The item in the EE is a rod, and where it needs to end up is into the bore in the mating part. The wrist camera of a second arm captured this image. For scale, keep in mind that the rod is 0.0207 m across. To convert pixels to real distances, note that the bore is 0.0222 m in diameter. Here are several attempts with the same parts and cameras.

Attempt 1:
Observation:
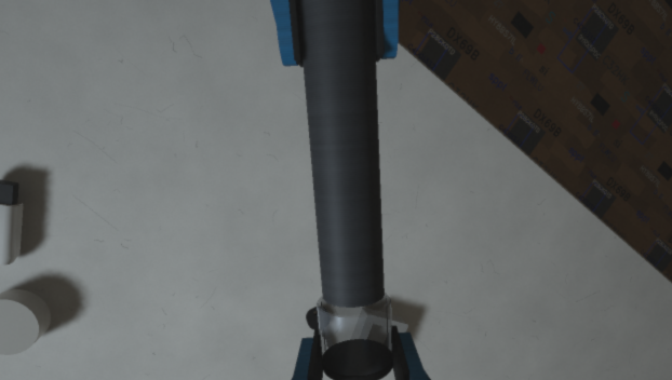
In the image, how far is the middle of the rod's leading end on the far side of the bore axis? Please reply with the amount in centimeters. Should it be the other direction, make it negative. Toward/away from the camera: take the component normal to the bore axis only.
0.00
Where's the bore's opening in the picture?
x=353, y=300
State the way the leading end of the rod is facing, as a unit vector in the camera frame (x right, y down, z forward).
[0.07, 0.95, 0.31]

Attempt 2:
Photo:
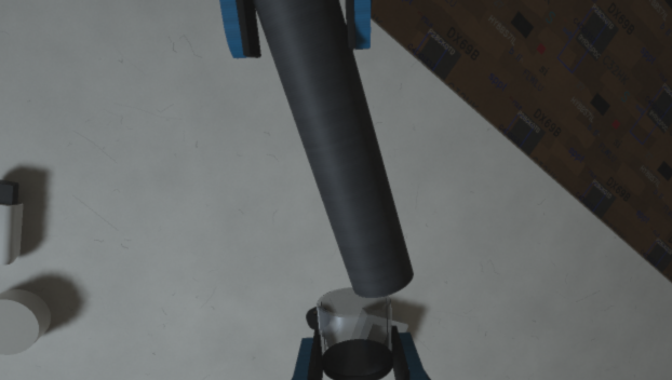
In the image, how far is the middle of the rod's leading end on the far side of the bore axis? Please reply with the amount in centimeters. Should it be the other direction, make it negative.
0.10
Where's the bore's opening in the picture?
x=353, y=300
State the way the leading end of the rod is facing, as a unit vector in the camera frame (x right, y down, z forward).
[0.30, 0.86, 0.42]

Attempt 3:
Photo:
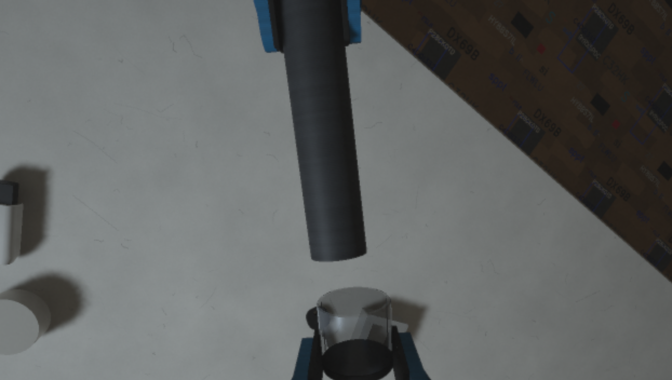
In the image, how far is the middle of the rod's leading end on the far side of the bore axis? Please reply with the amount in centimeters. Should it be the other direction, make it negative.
1.85
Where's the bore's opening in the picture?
x=353, y=300
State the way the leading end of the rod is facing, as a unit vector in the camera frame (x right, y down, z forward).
[0.12, 0.97, 0.21]

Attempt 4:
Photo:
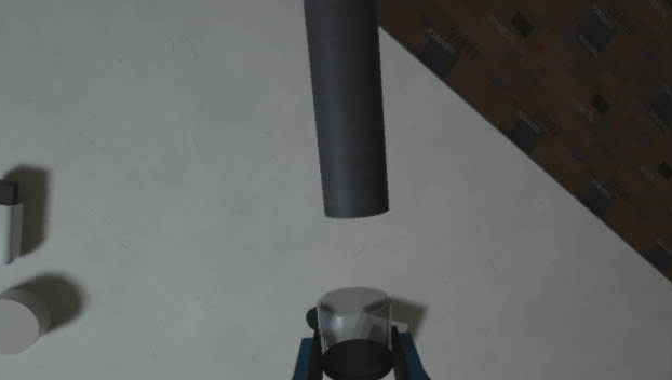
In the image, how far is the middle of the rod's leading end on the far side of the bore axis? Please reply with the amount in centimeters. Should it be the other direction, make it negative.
0.28
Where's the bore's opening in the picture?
x=353, y=300
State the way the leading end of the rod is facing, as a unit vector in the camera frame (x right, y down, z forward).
[0.09, 0.95, 0.28]

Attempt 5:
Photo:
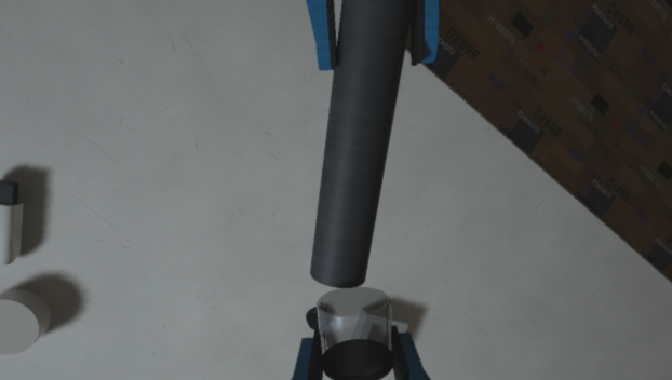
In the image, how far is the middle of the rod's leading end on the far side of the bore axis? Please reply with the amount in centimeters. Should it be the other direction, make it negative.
1.75
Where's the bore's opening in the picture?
x=353, y=300
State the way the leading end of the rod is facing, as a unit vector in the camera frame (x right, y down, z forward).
[-0.13, 0.91, 0.39]

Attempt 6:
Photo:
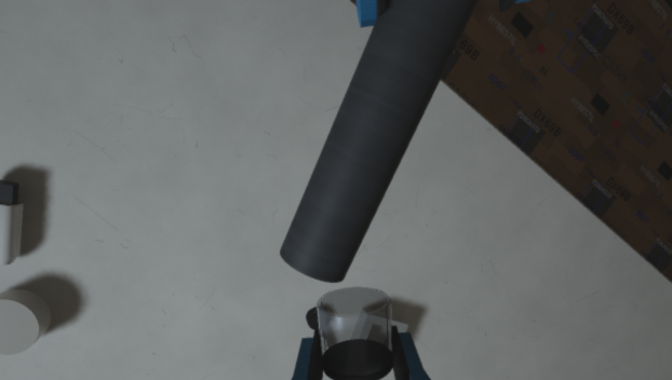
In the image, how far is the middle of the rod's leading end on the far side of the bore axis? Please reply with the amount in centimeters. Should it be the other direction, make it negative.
-1.21
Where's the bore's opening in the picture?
x=353, y=300
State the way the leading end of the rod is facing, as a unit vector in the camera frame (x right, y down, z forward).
[-0.40, 0.86, 0.32]

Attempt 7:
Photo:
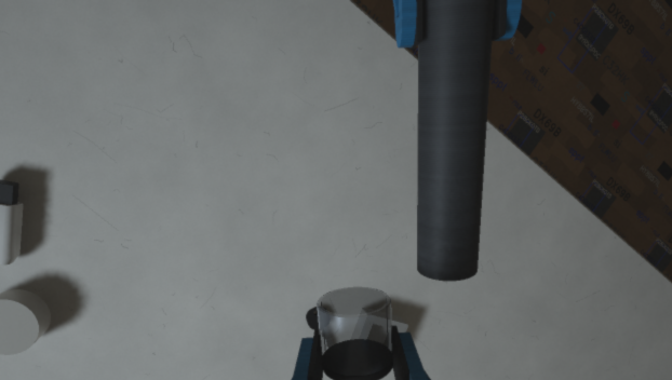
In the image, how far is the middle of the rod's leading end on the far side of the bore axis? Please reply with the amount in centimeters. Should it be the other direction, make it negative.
1.42
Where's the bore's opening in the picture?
x=353, y=300
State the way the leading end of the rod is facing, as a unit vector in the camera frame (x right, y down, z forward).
[0.06, 0.92, 0.38]
